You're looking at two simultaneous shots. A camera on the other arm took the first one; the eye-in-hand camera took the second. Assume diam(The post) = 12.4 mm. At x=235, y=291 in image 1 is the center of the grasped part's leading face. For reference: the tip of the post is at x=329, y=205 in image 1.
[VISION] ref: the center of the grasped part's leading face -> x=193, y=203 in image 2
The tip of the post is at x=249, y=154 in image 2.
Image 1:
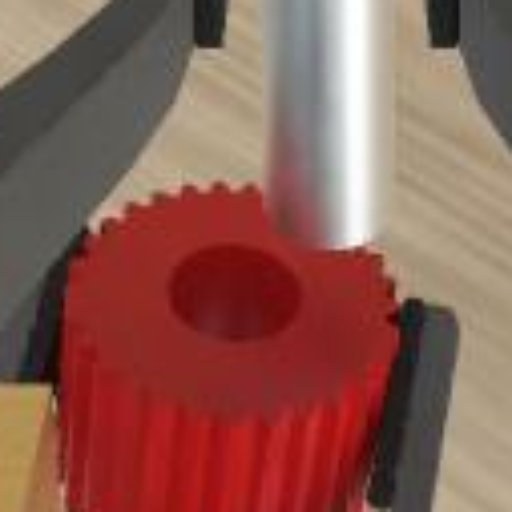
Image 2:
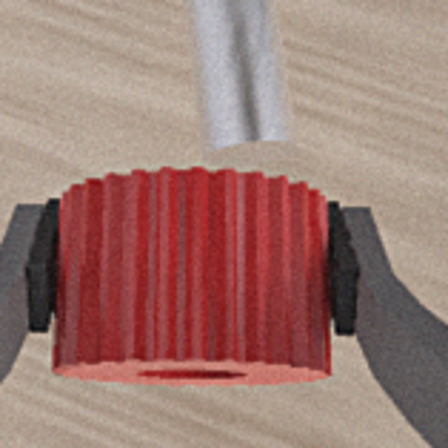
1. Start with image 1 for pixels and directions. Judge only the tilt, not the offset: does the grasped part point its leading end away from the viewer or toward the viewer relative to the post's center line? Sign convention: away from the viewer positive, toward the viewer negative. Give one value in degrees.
0.6
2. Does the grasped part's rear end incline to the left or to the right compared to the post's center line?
Left
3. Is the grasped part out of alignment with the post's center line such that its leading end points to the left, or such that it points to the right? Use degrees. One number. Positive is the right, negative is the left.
7.4
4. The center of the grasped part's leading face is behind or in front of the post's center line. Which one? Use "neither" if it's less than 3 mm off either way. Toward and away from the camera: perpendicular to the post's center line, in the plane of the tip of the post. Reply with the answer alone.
In front
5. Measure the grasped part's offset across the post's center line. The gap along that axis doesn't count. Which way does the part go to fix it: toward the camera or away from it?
Away from the camera, 3.7 mm.
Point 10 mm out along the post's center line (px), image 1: x=329, y=287
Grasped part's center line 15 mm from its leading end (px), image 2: x=192, y=330
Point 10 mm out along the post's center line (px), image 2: x=260, y=231
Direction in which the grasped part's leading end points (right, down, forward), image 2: [0.01, -0.95, 0.33]
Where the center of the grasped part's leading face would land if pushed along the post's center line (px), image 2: x=187, y=150
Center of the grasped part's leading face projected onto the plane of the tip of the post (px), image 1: x=233, y=235
